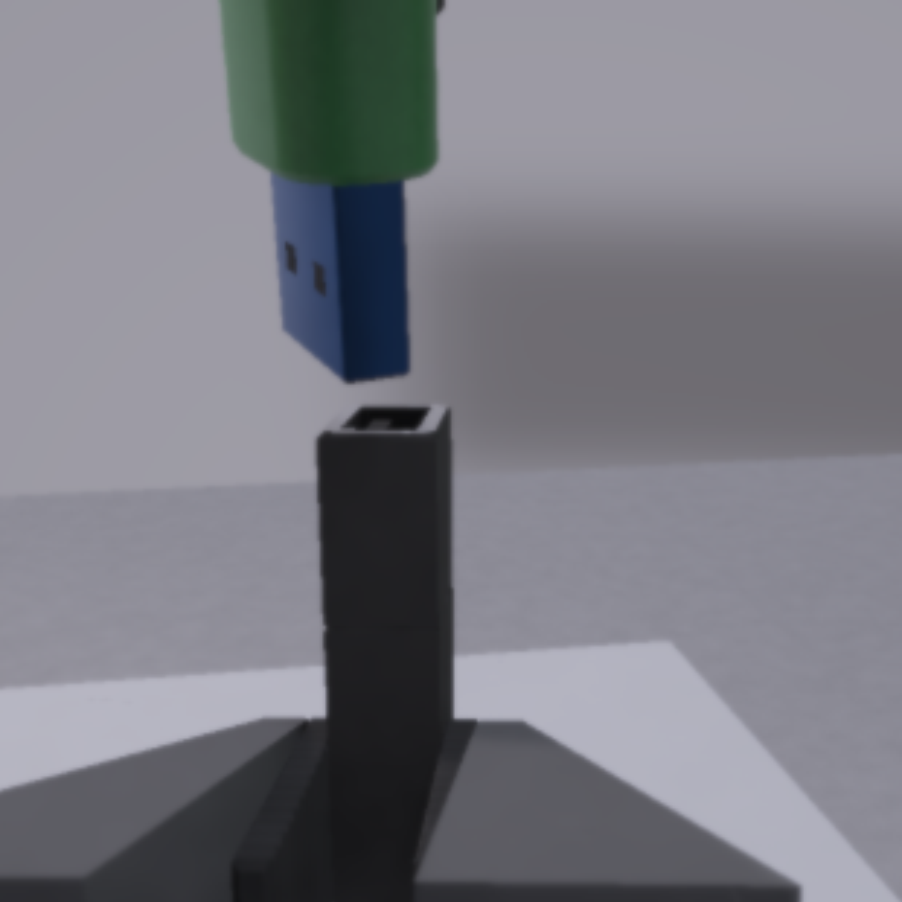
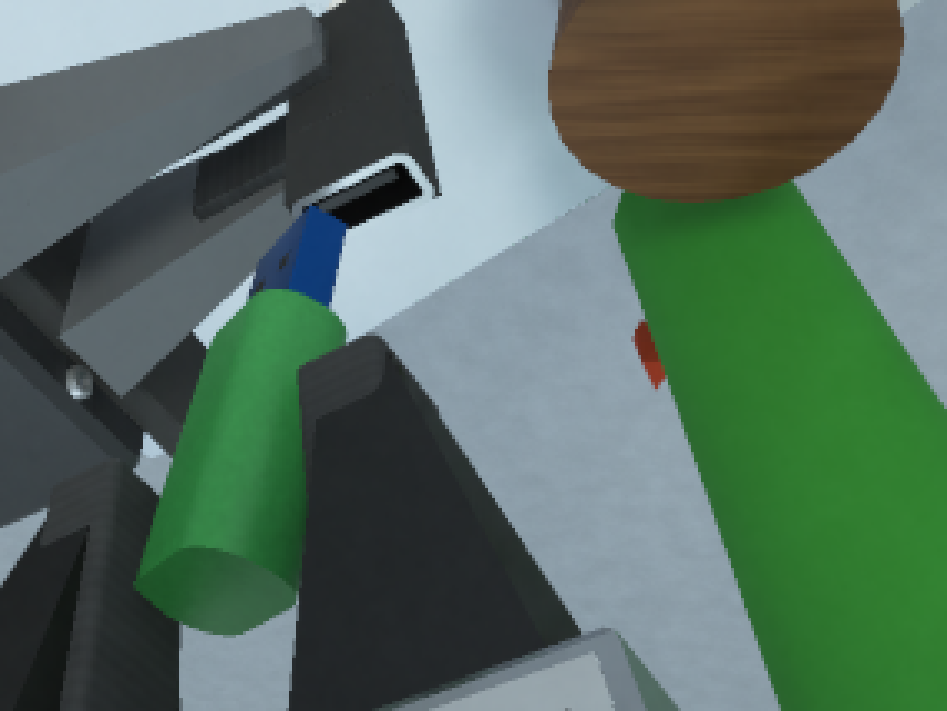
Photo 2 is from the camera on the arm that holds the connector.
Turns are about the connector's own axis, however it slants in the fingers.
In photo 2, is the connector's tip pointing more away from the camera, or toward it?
Away
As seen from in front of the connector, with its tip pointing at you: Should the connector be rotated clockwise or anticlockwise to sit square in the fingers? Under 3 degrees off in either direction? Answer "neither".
Anticlockwise
